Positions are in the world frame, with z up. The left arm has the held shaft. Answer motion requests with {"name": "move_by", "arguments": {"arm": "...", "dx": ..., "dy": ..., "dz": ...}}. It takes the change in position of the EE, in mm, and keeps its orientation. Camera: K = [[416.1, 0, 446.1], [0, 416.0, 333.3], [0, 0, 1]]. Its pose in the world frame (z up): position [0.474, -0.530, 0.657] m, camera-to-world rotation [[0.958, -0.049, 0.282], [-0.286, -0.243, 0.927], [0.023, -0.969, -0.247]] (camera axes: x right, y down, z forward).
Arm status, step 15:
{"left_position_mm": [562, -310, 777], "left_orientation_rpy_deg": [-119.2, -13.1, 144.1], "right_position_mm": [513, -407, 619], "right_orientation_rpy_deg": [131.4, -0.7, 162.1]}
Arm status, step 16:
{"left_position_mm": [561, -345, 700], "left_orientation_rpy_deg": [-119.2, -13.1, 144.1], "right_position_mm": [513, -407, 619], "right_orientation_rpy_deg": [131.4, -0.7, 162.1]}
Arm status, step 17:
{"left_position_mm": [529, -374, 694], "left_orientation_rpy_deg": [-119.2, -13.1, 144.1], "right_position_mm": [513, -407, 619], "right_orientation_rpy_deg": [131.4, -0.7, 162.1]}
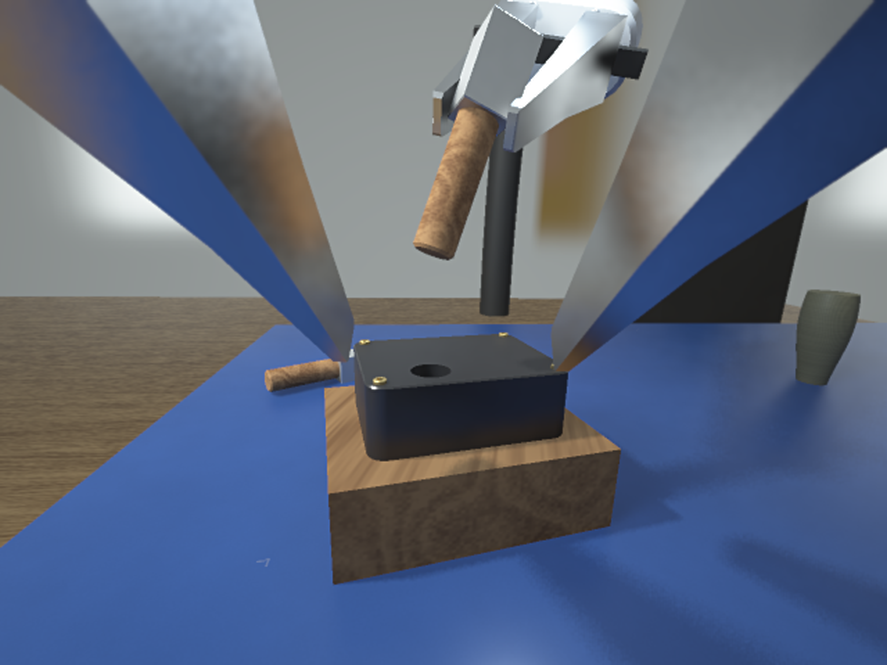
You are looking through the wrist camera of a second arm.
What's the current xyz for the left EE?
[529, -374, 694]

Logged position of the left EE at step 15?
[562, -310, 777]

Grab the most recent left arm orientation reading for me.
[-119.2, -13.1, 144.1]

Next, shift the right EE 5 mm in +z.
{"name": "move_by", "arguments": {"arm": "right", "dx": 0, "dy": 0, "dz": 5}}
